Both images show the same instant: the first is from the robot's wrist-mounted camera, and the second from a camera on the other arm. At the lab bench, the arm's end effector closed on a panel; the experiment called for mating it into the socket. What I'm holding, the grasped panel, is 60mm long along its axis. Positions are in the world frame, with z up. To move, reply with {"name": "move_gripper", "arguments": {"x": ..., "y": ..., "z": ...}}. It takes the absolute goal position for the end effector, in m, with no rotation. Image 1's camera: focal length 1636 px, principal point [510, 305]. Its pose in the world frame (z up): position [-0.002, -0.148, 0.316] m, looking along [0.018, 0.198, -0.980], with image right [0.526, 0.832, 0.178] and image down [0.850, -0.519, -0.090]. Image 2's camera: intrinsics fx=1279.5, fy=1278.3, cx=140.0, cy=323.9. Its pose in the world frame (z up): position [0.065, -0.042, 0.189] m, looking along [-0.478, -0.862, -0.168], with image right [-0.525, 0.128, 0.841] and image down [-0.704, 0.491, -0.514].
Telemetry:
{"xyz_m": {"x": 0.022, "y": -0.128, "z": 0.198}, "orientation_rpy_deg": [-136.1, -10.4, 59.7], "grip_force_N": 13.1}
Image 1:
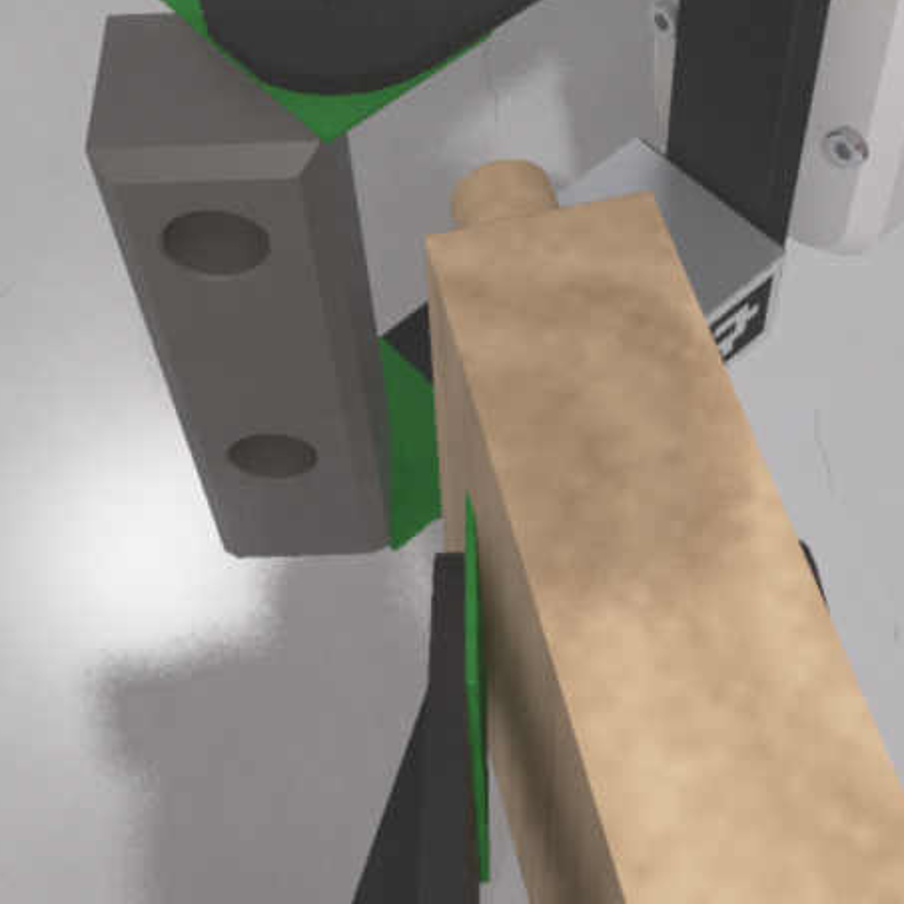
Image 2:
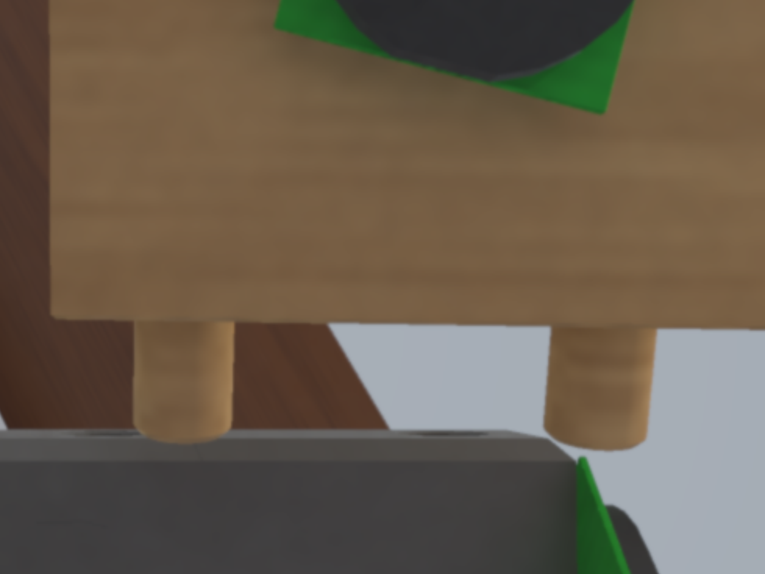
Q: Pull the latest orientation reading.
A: [-136.1, -10.4, 59.7]

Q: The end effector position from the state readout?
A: {"x": 0.022, "y": -0.128, "z": 0.198}

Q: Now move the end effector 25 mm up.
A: {"name": "move_gripper", "arguments": {"x": 0.022, "y": -0.128, "z": 0.223}}
